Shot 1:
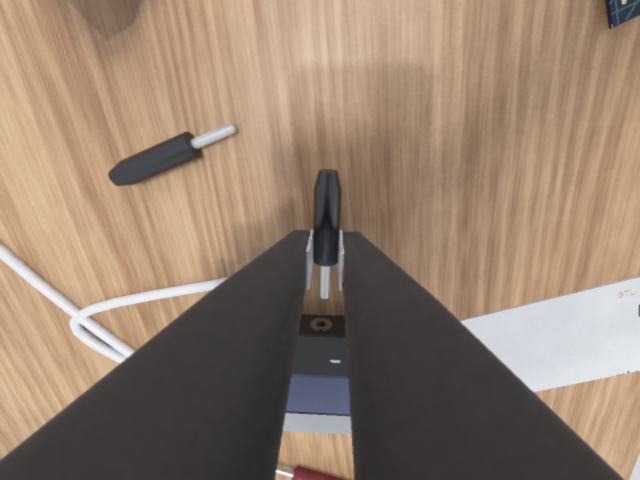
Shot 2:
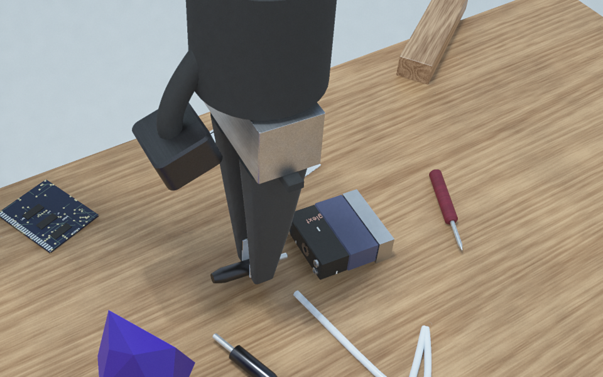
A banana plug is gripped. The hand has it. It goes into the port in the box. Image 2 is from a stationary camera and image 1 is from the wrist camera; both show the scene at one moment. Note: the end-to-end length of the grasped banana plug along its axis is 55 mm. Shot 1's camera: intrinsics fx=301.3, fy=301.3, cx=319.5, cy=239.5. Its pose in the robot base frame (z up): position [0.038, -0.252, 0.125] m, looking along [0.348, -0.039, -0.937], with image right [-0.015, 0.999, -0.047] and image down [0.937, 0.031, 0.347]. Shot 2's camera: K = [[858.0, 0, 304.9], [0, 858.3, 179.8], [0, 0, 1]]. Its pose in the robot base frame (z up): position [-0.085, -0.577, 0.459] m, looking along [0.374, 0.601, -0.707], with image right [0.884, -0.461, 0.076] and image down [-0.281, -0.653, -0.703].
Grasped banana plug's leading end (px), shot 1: (324,297)
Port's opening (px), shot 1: (321,324)
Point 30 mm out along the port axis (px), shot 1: (322,263)
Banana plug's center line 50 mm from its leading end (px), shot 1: (327,183)
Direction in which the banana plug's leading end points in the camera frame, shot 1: [-0.02, 0.92, 0.39]
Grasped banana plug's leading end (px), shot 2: (286,255)
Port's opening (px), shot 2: (305,249)
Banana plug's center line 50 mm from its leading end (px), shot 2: (218,276)
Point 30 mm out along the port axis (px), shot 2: (265,263)
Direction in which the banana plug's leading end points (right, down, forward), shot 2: [0.88, -0.24, 0.40]
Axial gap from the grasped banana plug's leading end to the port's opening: 13.4 mm
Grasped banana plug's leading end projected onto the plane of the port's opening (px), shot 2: (304,249)
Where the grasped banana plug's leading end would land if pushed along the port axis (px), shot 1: (323,323)
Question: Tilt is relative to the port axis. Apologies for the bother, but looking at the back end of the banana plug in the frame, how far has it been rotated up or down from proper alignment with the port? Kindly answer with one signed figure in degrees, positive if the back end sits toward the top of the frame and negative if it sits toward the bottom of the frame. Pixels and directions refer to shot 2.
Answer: +2°
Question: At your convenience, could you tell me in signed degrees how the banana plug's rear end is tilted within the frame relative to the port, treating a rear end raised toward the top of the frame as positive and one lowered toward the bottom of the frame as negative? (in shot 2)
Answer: +2°
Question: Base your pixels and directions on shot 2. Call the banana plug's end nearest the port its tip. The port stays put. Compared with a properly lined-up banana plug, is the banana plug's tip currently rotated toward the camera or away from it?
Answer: The tip is rotated 2° away from the camera.
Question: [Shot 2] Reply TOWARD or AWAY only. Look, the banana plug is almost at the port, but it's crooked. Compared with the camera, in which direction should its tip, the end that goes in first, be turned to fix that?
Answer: TOWARD
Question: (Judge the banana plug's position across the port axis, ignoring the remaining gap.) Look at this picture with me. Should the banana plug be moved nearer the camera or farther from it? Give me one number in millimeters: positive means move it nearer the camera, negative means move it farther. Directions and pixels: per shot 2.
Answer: +1.4 mm
